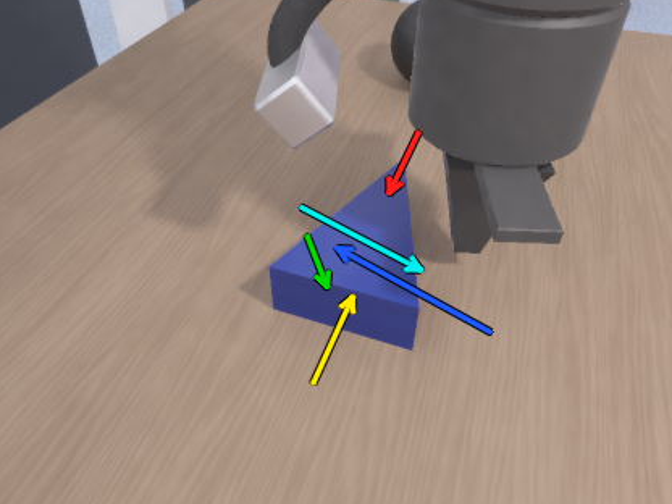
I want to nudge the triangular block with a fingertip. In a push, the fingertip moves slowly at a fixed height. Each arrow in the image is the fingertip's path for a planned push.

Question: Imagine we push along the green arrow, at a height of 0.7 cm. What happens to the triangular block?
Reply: It slides, and turns counterclockwise by about 30° (seen from above).
